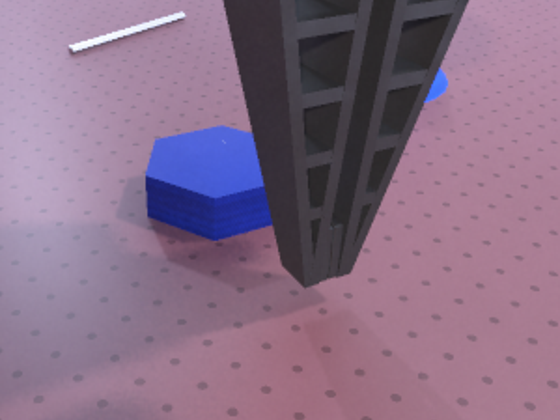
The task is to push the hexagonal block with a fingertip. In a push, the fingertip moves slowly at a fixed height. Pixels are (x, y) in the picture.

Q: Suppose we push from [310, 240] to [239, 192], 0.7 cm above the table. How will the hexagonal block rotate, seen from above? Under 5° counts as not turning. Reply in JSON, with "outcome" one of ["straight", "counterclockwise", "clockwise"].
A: {"outcome": "straight"}

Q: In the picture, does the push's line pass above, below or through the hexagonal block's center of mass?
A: Through it

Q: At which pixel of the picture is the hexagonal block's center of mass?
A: [218, 178]
